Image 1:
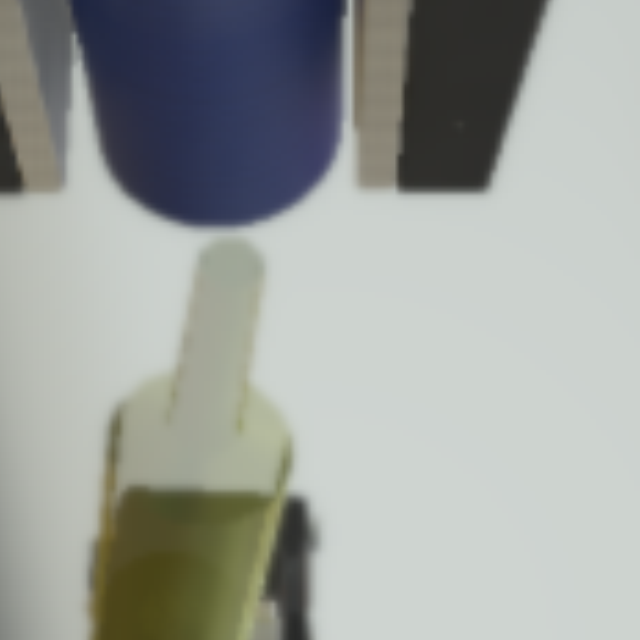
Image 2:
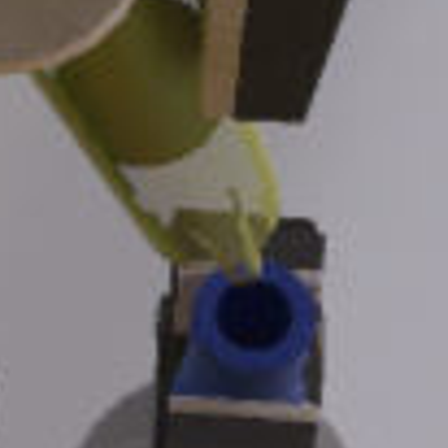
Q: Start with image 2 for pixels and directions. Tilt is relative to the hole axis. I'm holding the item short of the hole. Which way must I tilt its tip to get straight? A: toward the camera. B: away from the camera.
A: A
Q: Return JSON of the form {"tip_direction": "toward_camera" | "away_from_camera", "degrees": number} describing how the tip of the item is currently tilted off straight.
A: {"tip_direction": "away_from_camera", "degrees": 9.4}
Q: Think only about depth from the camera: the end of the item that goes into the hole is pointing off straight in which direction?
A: Away from the camera
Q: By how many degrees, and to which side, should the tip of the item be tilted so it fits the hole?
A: 10.6° to the left
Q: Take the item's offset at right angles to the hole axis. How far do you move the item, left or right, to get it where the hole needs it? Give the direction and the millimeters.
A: 2.5 mm right
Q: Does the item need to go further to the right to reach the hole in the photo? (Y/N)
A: Y
